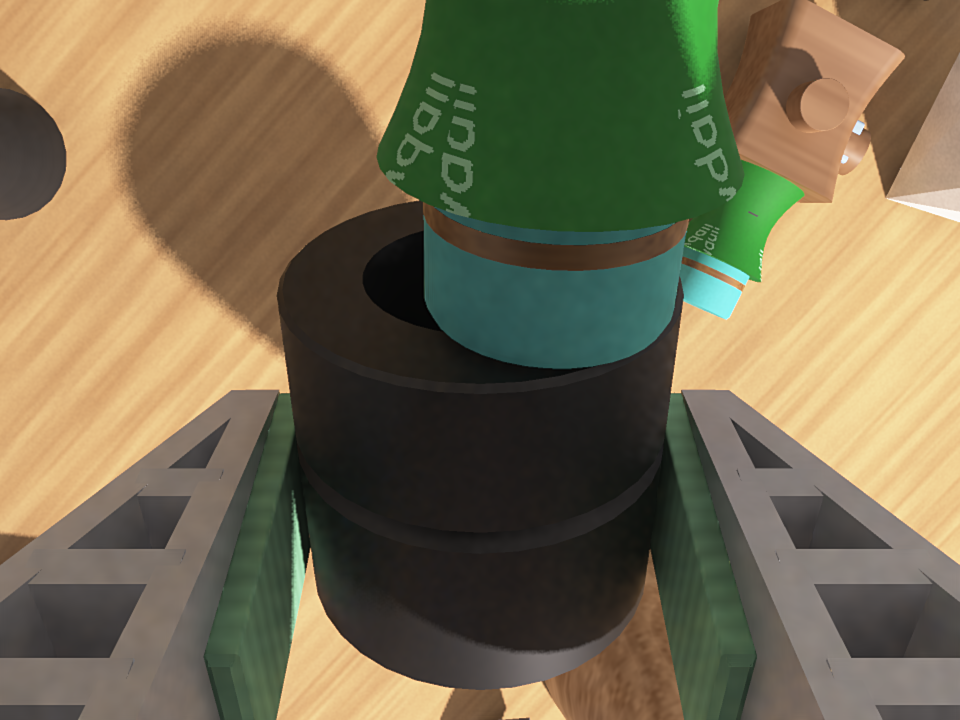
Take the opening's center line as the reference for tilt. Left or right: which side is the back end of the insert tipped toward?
Right
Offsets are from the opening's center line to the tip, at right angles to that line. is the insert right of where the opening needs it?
yes
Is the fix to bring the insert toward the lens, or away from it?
Away from the lens, 4.6 mm.
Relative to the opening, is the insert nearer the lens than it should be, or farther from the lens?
Nearer
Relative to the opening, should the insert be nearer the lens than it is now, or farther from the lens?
Farther
